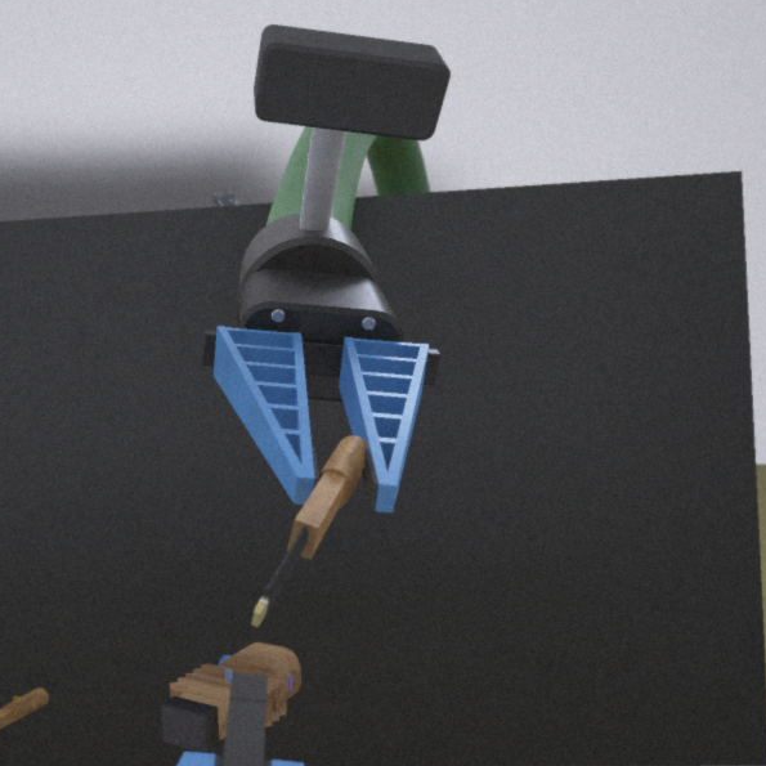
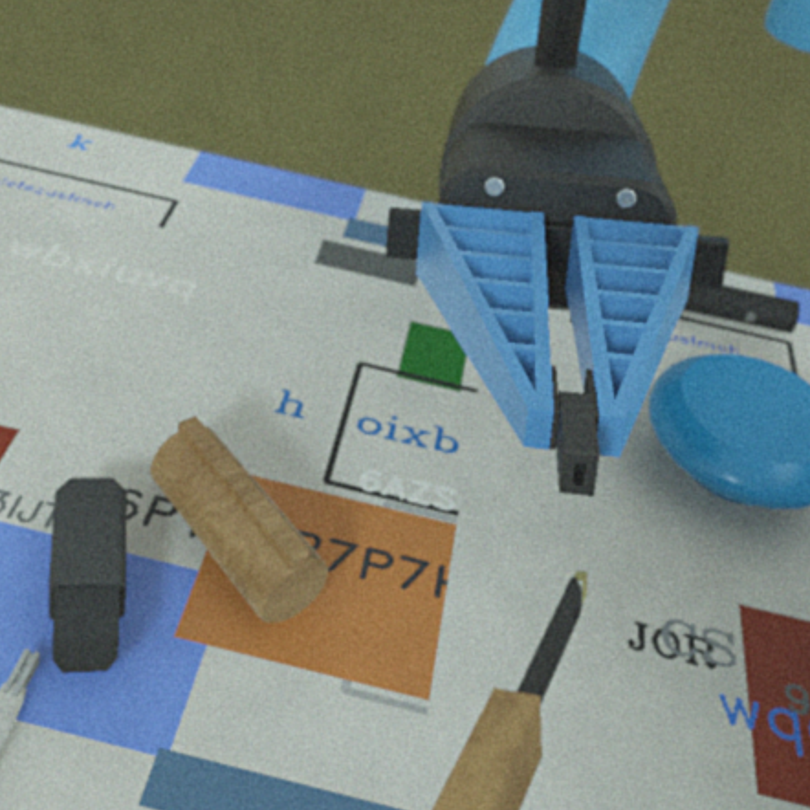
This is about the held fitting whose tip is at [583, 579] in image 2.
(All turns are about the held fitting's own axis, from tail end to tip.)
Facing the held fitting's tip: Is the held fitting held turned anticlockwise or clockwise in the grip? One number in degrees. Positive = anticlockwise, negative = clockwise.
-7
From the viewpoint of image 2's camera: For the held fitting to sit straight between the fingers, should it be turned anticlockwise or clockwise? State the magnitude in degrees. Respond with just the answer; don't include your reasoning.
7° clockwise
